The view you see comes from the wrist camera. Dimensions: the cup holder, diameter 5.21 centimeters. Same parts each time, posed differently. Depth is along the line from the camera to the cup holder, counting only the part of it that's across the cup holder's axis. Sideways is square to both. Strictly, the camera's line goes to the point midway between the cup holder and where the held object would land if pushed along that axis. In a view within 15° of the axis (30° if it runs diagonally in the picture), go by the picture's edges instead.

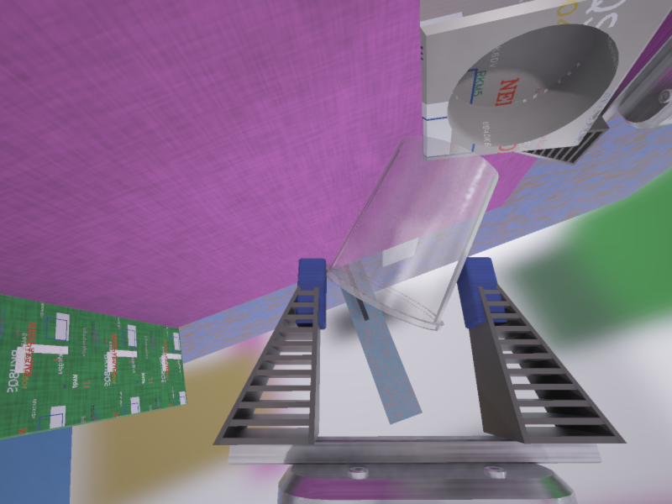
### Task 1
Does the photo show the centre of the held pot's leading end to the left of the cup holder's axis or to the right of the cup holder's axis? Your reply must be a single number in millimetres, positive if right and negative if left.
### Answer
-27.5
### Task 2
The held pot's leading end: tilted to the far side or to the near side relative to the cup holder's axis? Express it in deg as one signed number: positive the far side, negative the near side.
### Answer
-11
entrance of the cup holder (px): [522, 99]
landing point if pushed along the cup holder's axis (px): [443, 120]
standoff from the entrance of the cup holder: 20.9 mm

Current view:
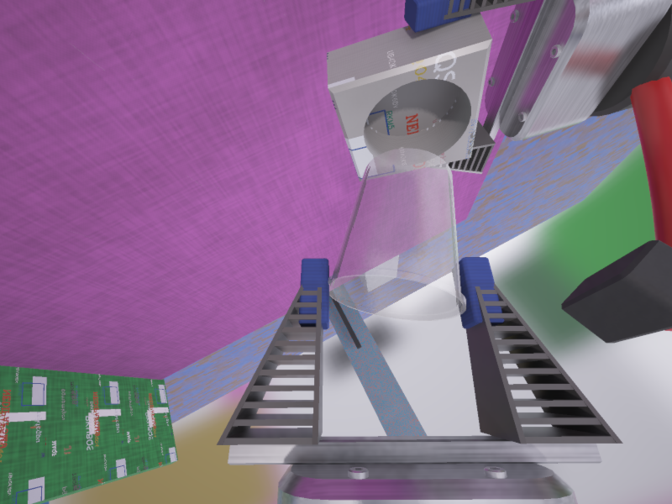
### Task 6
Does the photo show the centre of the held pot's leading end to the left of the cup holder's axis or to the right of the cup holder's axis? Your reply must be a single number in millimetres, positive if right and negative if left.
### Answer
-8.7
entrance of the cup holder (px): [415, 129]
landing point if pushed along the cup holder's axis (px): [398, 133]
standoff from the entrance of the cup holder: 29.9 mm

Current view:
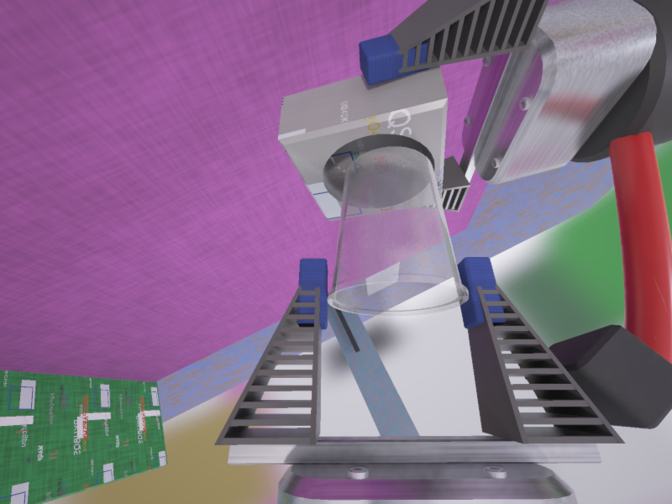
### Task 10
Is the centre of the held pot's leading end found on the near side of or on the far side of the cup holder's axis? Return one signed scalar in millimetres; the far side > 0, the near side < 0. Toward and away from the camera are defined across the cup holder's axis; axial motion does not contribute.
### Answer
-1.1
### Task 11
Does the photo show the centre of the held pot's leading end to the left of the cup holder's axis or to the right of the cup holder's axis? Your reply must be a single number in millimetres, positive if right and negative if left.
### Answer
+4.8
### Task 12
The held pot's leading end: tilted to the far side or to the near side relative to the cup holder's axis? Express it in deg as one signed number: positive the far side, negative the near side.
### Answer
-1
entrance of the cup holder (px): [377, 177]
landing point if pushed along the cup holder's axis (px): [387, 174]
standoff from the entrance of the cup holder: 2.0 mm

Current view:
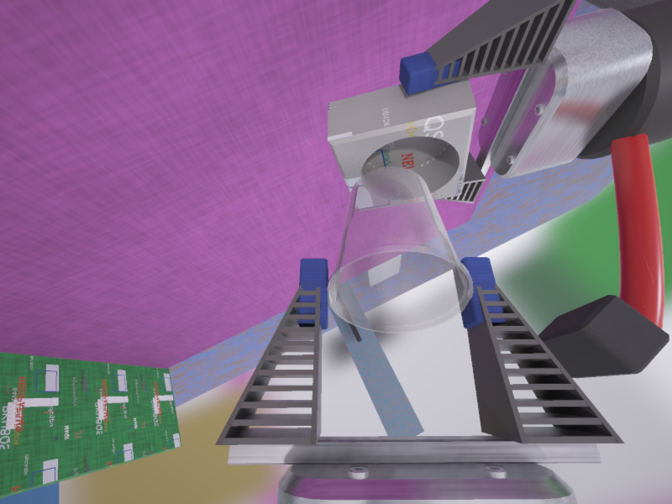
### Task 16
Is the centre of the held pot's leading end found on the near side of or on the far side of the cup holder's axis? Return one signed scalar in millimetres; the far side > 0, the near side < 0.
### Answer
-6.5
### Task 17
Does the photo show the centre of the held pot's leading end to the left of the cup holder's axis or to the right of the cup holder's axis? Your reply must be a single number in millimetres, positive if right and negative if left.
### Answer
-11.7
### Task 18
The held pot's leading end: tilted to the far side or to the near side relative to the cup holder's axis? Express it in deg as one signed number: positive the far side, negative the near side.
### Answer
+20
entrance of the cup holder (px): [408, 172]
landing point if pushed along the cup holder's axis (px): [385, 169]
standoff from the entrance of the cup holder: 20.7 mm

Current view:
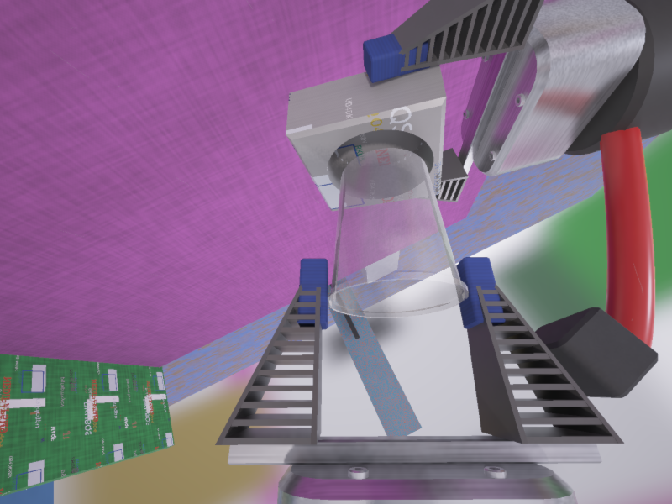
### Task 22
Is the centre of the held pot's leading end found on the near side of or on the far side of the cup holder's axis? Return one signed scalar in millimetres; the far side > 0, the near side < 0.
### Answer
-5.2
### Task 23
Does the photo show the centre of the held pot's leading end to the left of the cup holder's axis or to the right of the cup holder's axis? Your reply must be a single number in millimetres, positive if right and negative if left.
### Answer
+1.5
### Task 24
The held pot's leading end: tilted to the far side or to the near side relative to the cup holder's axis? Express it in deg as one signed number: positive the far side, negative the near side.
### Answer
+2
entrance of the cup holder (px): [379, 170]
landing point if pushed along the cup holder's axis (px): [381, 162]
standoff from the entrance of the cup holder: 10.0 mm

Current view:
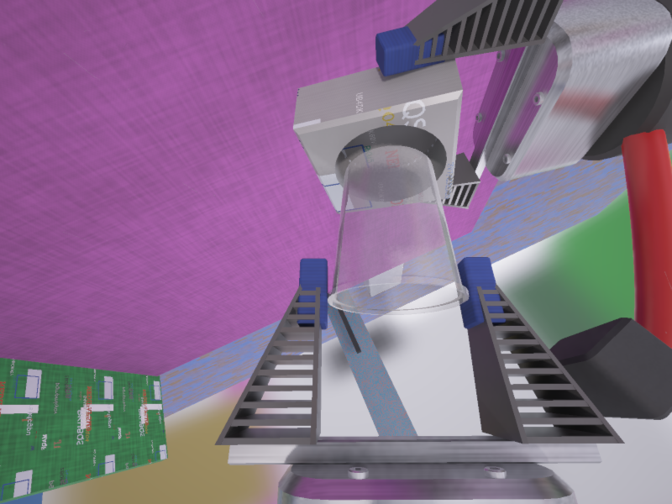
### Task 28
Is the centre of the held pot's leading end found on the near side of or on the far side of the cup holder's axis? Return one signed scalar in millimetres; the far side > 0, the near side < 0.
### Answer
-2.7
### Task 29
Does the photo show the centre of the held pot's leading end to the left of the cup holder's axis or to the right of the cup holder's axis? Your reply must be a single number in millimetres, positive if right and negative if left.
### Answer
-0.9
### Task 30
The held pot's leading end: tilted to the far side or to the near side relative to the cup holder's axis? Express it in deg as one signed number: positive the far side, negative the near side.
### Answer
-3
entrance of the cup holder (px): [389, 169]
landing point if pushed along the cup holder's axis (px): [387, 166]
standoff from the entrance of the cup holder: 6.2 mm

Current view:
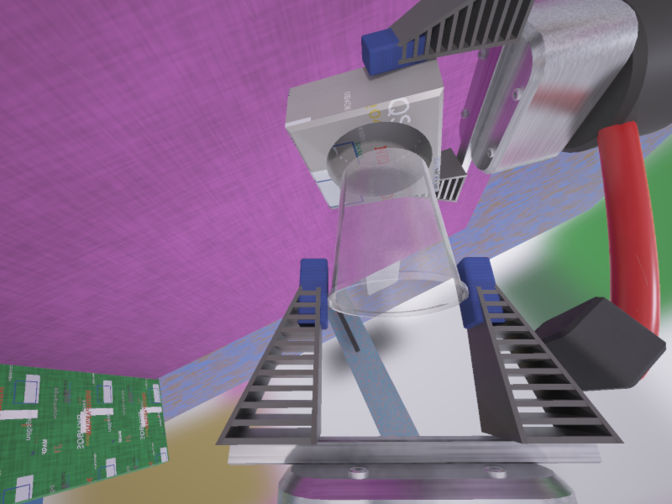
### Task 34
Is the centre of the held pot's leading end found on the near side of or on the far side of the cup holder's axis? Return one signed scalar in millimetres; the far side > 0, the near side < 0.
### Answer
-3.8
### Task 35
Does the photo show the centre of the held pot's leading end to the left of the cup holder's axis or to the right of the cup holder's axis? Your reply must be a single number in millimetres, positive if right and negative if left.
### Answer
+2.1
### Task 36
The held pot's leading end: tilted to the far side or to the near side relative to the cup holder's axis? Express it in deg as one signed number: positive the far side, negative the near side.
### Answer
0
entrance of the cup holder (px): [378, 165]
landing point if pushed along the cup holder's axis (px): [381, 159]
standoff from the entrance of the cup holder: 12.8 mm

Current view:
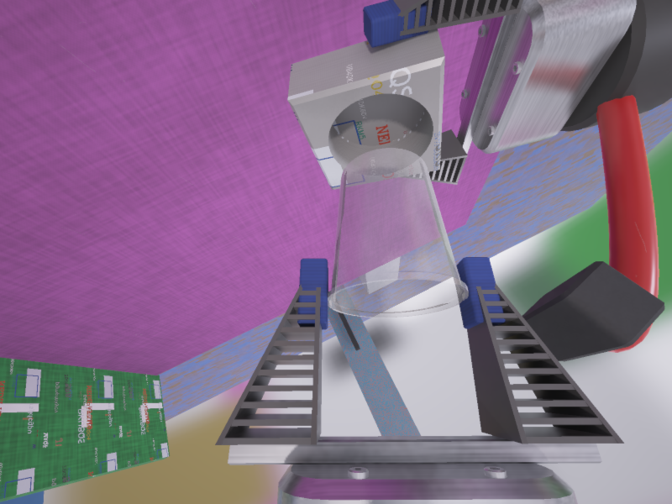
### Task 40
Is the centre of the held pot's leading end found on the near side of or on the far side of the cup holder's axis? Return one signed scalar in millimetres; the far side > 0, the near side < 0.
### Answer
0.0
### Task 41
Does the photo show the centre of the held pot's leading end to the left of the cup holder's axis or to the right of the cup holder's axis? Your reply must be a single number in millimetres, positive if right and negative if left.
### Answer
0.0
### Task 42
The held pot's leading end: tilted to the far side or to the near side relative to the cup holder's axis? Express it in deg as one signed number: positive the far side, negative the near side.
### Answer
0
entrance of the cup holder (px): [379, 141]
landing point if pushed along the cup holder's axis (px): [379, 141]
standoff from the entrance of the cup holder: 24.7 mm
